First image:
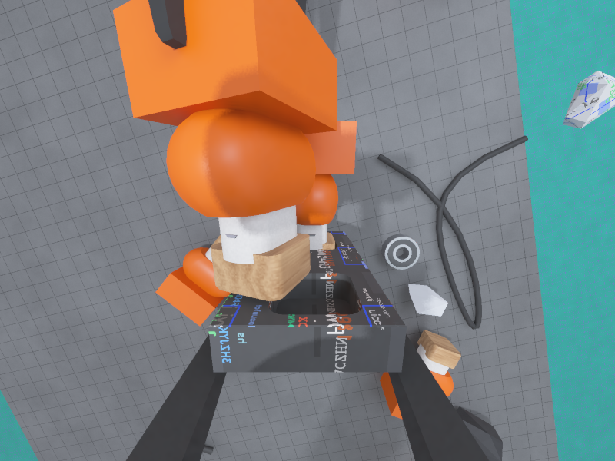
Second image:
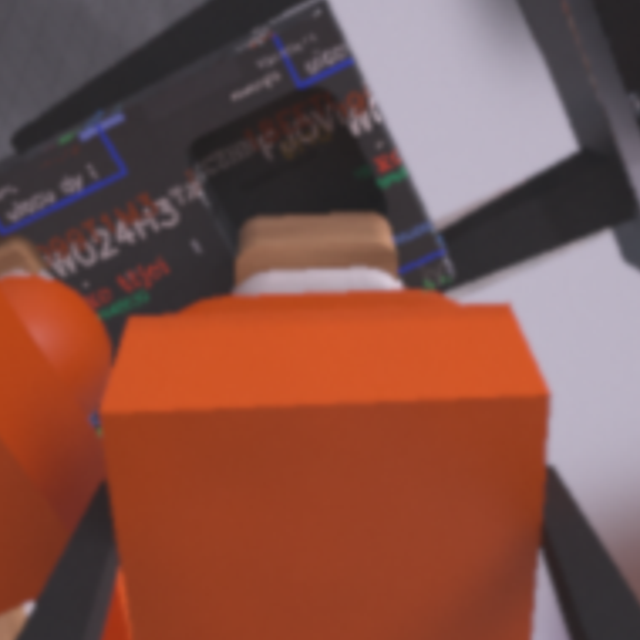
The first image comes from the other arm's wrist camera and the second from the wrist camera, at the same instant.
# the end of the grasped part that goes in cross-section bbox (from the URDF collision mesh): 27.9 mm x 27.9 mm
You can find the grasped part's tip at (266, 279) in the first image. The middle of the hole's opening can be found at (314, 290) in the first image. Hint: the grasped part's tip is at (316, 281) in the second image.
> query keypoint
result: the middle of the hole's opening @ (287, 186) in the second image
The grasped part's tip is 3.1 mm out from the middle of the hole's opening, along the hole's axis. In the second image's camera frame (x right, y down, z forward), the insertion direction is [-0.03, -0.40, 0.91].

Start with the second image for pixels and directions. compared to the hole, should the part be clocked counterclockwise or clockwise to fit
counterclockwise
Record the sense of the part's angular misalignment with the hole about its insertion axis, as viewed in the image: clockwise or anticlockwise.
clockwise
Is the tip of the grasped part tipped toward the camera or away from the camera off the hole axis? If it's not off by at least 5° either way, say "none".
none
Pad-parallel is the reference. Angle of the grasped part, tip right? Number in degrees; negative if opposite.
-0.8
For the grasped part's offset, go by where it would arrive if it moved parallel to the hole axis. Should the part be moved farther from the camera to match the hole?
No
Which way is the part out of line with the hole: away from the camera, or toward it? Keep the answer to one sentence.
It is out of line away from the camera.
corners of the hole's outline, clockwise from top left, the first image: (278, 273), (348, 273), (366, 314), (265, 314)
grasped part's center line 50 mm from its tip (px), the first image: (255, 140)
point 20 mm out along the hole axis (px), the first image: (314, 238)
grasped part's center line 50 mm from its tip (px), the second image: (324, 422)
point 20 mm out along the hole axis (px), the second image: (285, 222)
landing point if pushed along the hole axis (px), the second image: (316, 275)
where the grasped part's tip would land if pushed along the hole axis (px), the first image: (266, 286)
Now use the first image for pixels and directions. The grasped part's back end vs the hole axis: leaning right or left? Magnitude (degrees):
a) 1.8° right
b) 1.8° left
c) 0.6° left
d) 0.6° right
b
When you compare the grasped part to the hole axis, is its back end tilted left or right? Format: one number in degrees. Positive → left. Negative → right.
+1.8
